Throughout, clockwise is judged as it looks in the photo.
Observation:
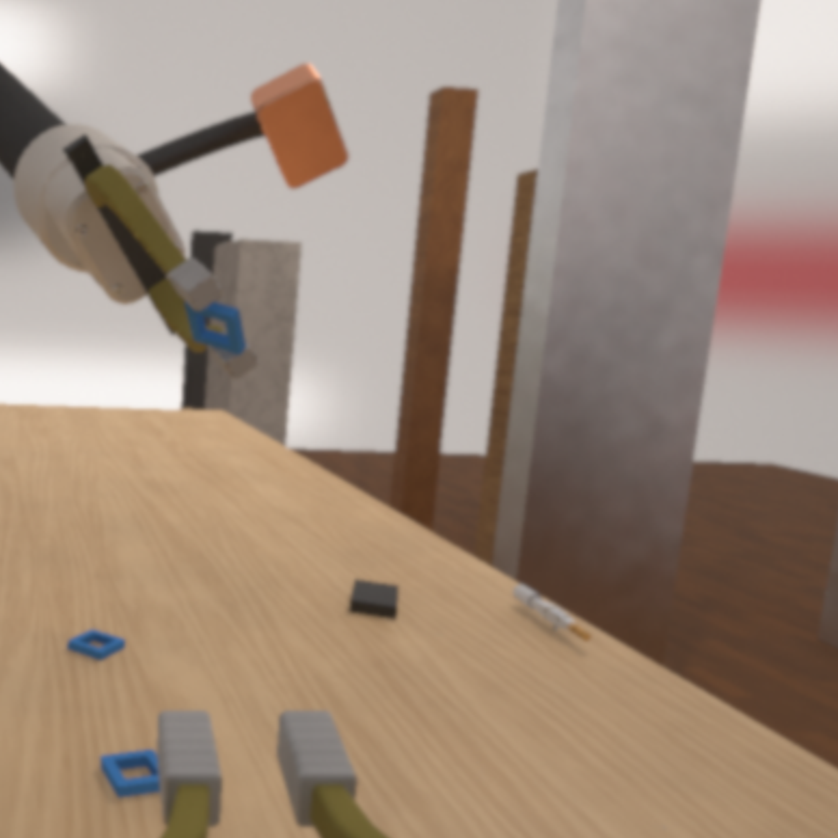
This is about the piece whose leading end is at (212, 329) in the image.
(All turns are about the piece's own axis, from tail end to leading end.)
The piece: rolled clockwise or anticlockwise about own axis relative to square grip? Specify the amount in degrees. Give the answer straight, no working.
16 degrees clockwise

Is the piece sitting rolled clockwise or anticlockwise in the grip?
clockwise
